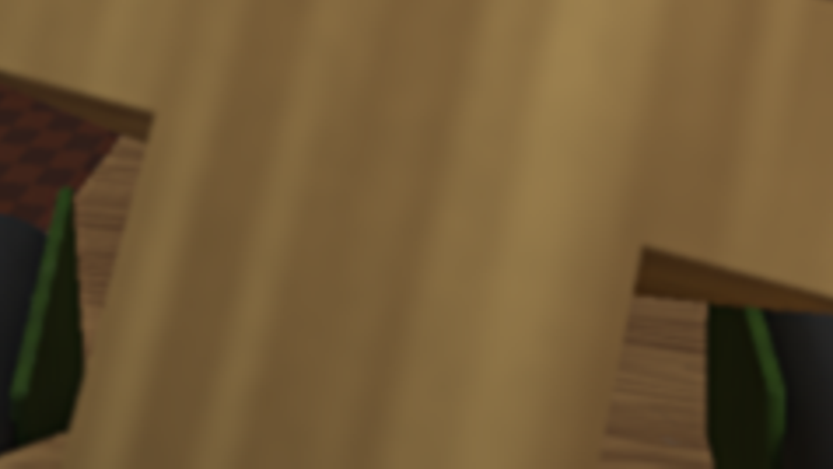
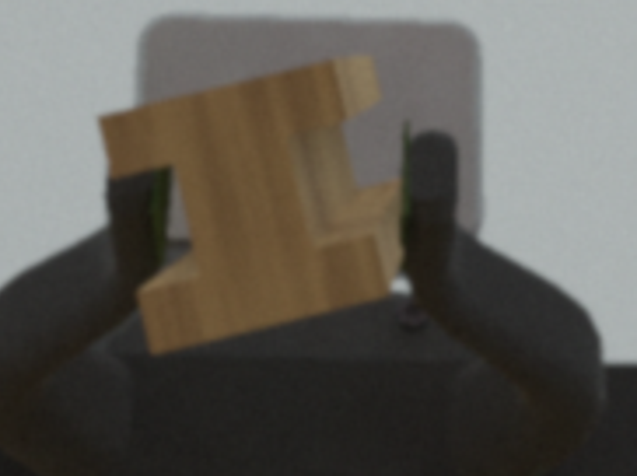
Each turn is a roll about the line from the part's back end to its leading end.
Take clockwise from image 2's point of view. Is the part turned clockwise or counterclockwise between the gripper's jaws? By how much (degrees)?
15° counterclockwise
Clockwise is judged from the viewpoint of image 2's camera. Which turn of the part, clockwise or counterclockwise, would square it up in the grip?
Clockwise
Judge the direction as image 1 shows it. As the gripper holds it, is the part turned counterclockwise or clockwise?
Clockwise
